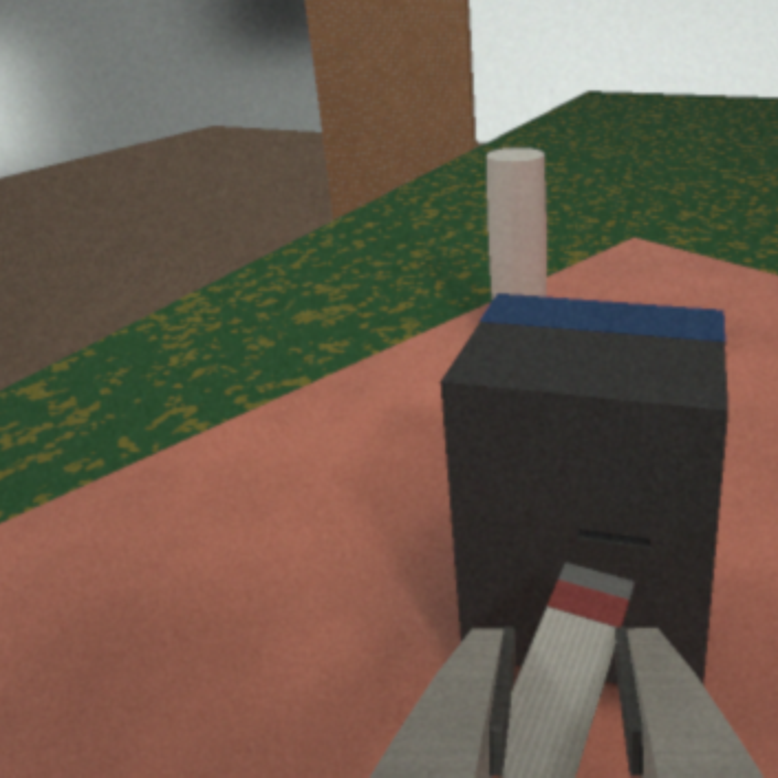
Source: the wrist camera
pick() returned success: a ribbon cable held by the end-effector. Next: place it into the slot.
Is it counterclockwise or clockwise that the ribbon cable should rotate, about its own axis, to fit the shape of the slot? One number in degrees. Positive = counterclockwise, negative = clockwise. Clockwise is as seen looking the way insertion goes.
0.0
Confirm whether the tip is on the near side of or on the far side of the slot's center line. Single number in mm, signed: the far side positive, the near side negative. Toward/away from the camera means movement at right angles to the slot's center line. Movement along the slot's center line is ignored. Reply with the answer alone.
-0.1
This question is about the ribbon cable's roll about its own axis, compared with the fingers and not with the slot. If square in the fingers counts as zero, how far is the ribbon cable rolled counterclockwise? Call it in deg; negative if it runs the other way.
1.2
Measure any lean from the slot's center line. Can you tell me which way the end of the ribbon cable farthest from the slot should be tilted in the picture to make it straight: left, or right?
Right
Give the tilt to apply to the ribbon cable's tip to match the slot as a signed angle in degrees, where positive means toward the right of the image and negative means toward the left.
-8.1°
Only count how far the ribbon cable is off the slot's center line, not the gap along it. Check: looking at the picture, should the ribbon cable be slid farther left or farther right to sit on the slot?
Farther right
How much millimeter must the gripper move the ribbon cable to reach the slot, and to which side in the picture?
1.7 mm to the right
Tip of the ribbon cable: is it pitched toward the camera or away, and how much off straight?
Toward, 5.5°
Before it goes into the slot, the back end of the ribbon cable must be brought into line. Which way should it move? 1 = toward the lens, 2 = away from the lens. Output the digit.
1
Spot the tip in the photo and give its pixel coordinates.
(599, 573)
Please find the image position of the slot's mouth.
(613, 538)
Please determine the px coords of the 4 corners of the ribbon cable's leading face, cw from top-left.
(565, 562), (633, 581), (633, 585), (565, 566)
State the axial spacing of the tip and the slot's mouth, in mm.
9.8
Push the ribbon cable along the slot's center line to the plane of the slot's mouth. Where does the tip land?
(605, 536)
